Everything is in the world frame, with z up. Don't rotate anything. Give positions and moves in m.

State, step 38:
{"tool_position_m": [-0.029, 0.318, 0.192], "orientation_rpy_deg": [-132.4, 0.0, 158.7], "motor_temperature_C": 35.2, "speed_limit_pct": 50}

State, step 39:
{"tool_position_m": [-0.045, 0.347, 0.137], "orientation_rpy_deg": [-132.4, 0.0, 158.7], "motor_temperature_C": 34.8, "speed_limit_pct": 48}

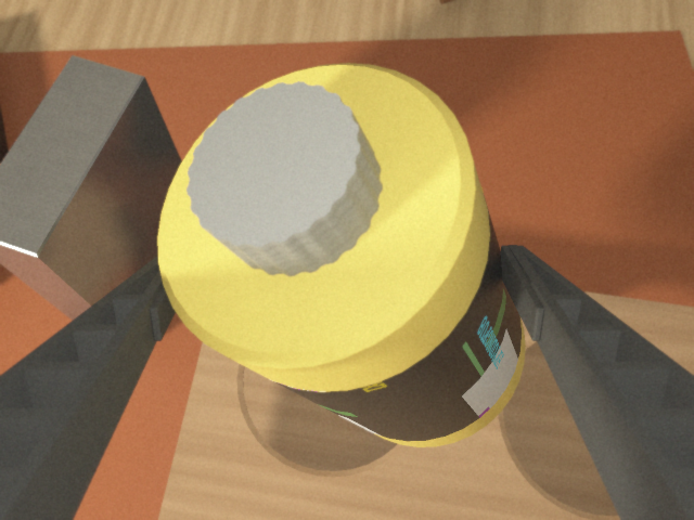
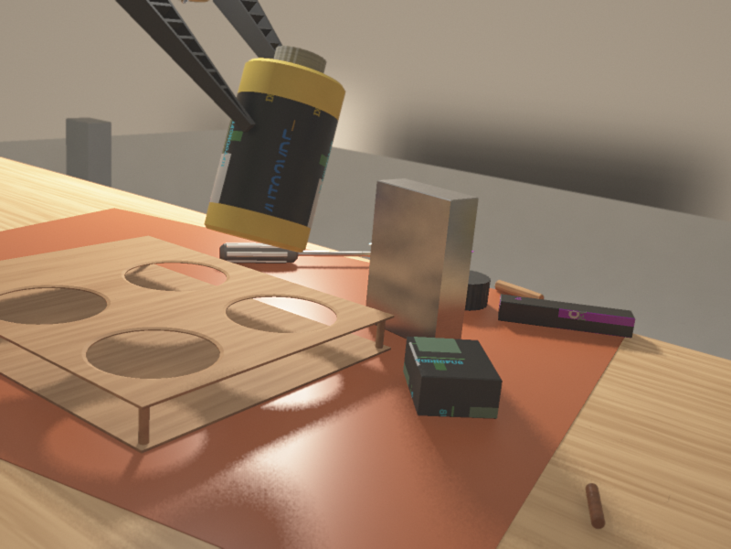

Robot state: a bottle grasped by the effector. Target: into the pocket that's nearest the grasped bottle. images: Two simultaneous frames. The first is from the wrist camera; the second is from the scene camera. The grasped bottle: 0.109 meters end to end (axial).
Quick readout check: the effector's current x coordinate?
-0.045
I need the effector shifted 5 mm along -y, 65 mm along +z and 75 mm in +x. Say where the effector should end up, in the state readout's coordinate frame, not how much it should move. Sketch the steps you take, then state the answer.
Now at [-0.045, 0.347, 0.137]
Move by [0.075, -0.005, 0.065]
x: -0.045 + 0.075 = 0.030
y: 0.347 - 0.005 = 0.342
z: 0.137 + 0.065 = 0.202
So: [0.030, 0.342, 0.202]
